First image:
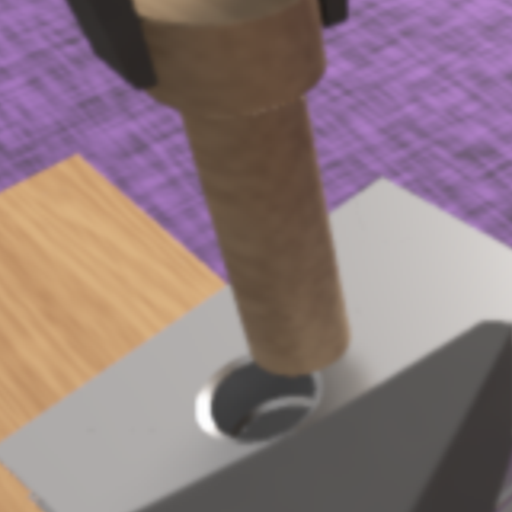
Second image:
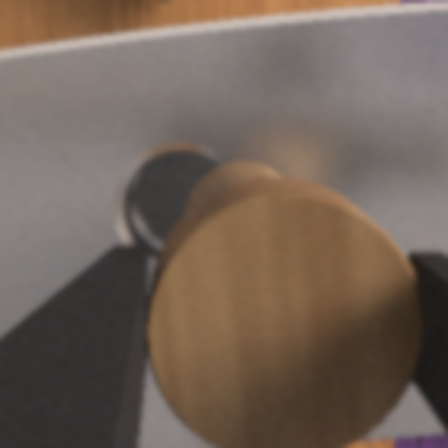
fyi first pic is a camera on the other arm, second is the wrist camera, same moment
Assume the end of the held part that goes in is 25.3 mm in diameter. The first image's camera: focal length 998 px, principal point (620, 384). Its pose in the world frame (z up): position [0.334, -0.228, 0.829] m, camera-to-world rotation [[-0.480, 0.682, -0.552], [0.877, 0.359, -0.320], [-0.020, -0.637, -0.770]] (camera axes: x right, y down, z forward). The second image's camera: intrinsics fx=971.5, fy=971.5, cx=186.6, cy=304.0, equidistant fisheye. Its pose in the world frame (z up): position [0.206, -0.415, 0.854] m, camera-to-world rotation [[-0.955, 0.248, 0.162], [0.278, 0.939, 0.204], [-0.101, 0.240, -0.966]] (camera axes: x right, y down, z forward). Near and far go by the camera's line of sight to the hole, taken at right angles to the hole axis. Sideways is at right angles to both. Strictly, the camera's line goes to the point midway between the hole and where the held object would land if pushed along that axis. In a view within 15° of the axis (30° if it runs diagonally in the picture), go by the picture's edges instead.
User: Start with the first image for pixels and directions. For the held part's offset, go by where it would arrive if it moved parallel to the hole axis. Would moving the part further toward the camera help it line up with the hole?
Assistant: Yes
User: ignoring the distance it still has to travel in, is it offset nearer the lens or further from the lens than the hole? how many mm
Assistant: further from the lens, 3.6 mm
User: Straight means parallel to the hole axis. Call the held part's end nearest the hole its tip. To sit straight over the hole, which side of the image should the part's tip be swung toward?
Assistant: Right
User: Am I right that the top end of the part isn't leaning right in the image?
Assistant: No
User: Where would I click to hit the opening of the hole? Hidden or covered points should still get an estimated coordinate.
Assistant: (260, 394)
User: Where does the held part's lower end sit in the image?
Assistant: (301, 345)
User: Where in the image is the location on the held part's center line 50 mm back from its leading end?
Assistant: (262, 183)
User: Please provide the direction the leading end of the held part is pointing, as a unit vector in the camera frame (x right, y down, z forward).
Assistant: [-0.06, 0.69, 0.72]
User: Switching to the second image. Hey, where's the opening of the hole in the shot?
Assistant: (180, 209)
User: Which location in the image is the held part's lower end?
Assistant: (241, 217)
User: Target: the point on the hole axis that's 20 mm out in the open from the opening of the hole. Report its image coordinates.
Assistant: (170, 222)
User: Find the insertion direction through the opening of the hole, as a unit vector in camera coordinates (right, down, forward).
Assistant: [0.10, -0.24, 0.97]
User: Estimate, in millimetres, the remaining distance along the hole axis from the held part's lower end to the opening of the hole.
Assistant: 7.6 mm
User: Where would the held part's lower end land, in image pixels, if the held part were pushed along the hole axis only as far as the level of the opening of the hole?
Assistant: (243, 212)
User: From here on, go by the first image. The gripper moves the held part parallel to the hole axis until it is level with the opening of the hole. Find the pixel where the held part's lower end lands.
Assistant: (309, 365)
